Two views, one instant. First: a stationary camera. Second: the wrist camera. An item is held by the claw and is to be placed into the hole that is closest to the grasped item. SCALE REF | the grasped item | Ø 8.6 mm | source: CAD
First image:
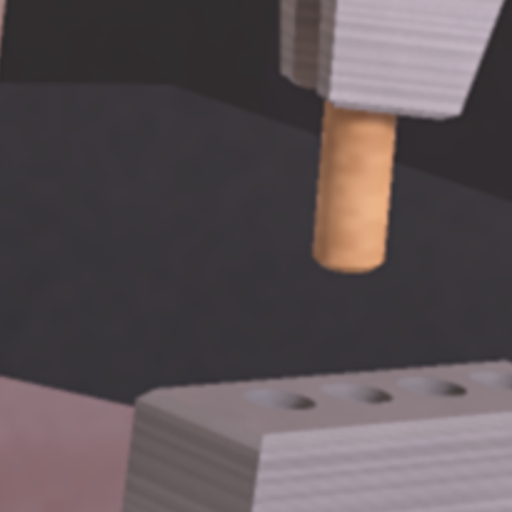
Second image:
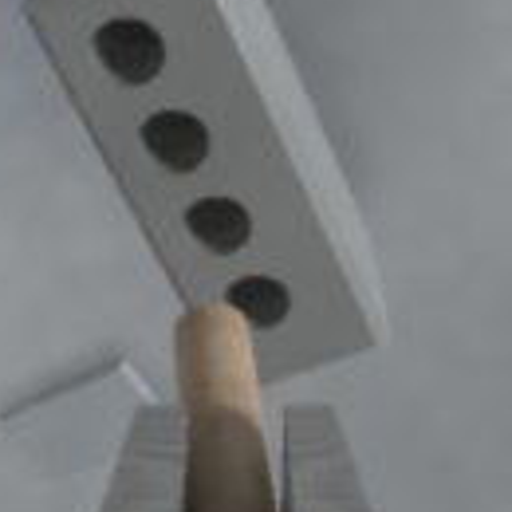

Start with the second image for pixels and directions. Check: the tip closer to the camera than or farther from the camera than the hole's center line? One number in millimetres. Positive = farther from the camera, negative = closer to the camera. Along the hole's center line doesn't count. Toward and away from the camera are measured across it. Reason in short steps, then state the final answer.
The second image: tip at (209, 326), hole at (216, 226)
The first image: tip at (347, 263), hole at (357, 393)
Let g be the gap along the axis, d the offset away from the second image's camera, and s the offset to the right in the second image
s ≈ -0.5 mm
In the second image it looks 11.6 mm out along the axis: 0.52 g + 0.85 d = 11.6
In the first image it looks 15.8 mm out along the axis: 0.97 g - 0.08 d - 0.22 s = 15.8
Solving: g = 16.5 mm, d = 3.6 mm
Answer: +3.6
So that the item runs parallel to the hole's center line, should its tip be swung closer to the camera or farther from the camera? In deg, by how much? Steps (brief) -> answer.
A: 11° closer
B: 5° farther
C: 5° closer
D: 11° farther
If it were straight, the item would be seen about 37° from end-on
It's seen about 42° from end-on
Its tail end leans 42 - 37 = 5° farther from the camera, so its tip points closer to the camera
Answer: B
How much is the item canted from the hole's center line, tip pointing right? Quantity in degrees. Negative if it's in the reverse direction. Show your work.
Tip at (209, 326)
20 mm back along its center line: (224, 455)
If it were straight, that would be at (206, 443)
The difference has a component of 19.0 px right
At about 10.0 px/mm, that's 19.0 / 10.0 = 1.9 mm
Its tail end leans asin(1.9 / 20) = 5° that way, so its tip points left
Answer: -5
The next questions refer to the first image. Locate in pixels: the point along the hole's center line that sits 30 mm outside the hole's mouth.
(391, 159)
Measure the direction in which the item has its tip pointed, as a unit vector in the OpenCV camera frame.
[-0.01, 0.93, 0.36]
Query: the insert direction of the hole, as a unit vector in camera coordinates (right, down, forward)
[-0.09, 0.96, 0.26]
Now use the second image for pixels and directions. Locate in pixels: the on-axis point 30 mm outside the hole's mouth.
(212, 376)
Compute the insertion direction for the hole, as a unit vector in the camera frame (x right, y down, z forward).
[0.03, -0.34, 0.94]
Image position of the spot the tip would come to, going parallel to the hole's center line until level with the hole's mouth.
(212, 250)
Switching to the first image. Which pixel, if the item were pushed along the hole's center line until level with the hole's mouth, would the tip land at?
(329, 390)
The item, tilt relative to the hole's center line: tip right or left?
right
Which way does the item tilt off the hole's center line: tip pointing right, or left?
right
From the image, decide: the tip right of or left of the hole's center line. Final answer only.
left
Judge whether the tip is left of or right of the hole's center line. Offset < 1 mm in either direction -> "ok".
left
